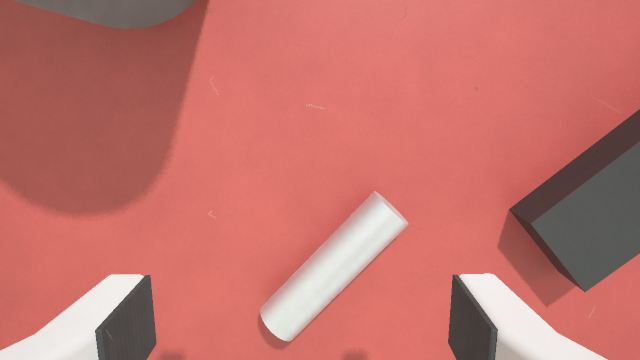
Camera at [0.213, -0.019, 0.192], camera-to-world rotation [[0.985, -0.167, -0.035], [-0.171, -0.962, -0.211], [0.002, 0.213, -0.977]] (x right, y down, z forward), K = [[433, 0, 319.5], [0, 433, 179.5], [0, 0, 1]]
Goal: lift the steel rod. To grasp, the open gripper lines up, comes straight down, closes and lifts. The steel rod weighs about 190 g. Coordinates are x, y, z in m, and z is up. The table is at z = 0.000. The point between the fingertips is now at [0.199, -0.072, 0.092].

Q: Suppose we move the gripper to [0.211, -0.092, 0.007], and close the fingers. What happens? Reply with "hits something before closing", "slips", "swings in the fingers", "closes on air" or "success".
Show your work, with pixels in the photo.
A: Open fingertips: [260, 249] and [425, 249]
Their height above the table: 0.007 m
Way in: clear.
The fingers overlap it by 0.014 m from their tips.
Width at the pads: 0.030 m
Once gripped, the pads press on it head-on.
Weight: about 190 g
Center of mass: [332, 266], 0.009 m horizontally from the middle of where it's gripped
The pads can hold that.
Answer: success

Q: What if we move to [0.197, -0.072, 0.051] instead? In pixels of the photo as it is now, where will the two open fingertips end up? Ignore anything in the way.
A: [192, 250] and [408, 250]

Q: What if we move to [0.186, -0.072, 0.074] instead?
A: [133, 285] and [387, 285]

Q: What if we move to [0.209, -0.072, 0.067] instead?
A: [214, 264] and [457, 263]

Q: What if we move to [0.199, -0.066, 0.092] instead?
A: [149, 286] and [448, 286]

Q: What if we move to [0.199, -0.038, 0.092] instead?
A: [117, 180] and [434, 180]
